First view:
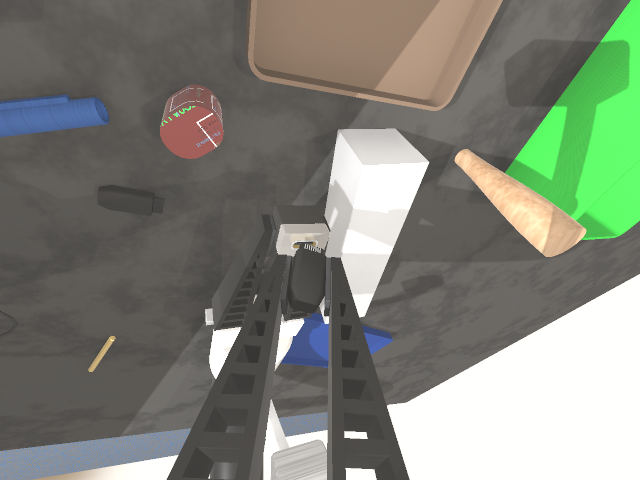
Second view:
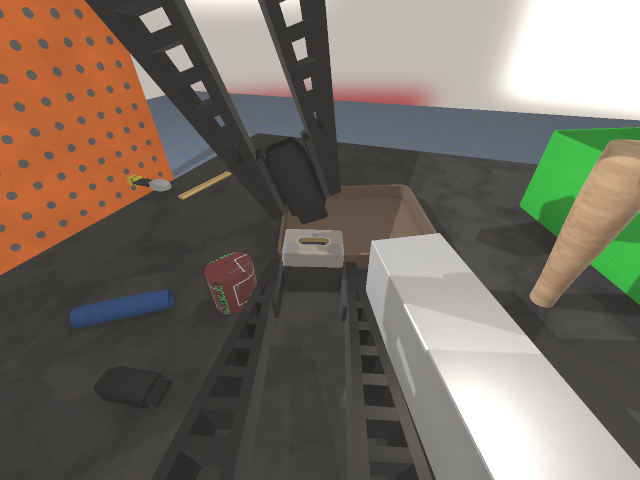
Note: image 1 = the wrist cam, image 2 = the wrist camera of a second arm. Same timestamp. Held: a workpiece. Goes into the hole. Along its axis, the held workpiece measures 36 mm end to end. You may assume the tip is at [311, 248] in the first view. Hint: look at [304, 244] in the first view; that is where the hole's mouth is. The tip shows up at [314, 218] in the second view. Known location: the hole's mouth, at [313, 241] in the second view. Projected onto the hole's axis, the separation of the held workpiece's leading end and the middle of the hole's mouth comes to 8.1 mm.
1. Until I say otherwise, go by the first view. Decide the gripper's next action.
Swing the workpiece's rear end 20 degrees right and 11 degrees farther from the camera, pivoting on its tip. Turn it 3 degrees counterclockwise, as seen from its rear end. Move the workpiece 2.9 mm left and 5.0 mm farther from the camera. Then push it straight in.
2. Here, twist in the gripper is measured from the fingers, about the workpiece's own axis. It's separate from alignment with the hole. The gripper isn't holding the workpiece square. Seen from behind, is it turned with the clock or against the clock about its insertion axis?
It's turned with the clock.
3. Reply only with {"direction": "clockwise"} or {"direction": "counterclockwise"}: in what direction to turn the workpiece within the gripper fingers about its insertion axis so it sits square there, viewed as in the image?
{"direction": "counterclockwise"}
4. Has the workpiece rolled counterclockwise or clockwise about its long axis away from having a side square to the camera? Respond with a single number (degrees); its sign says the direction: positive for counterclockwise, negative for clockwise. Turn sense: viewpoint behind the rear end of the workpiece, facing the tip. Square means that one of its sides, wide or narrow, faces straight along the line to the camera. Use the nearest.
-11
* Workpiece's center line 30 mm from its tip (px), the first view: [305, 296]
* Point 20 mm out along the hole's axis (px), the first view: [315, 273]
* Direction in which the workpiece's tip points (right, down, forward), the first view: [0.07, -0.67, 0.74]
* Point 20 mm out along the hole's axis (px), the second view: [314, 201]
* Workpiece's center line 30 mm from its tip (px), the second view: [285, 157]
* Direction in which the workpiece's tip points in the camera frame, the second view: [0.36, 0.73, 0.58]
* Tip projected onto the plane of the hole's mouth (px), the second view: [314, 233]
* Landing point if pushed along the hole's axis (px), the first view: [307, 237]
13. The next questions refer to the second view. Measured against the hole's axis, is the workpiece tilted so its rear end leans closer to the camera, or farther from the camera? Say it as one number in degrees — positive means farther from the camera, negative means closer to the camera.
-1
